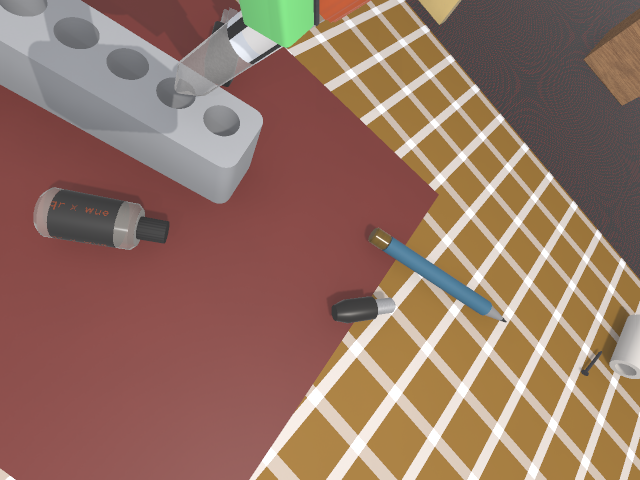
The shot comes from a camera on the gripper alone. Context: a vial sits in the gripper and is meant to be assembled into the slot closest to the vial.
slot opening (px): (176, 93)
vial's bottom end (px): (178, 89)
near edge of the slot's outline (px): (177, 108)
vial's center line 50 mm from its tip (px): (252, 35)
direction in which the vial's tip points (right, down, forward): [-0.78, 0.07, 0.62]
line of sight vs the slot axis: 38°
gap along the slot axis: 3.3 mm
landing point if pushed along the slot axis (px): (178, 94)

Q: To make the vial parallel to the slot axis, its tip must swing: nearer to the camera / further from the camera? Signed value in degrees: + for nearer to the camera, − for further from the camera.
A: 13

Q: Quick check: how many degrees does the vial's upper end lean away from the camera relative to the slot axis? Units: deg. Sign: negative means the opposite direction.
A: -13

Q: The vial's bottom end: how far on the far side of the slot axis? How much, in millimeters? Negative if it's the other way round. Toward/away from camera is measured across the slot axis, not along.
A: -0.5

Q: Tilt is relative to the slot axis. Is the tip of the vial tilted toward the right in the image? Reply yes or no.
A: no

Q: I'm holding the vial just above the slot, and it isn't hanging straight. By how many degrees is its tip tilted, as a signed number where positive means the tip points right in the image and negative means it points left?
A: -30°
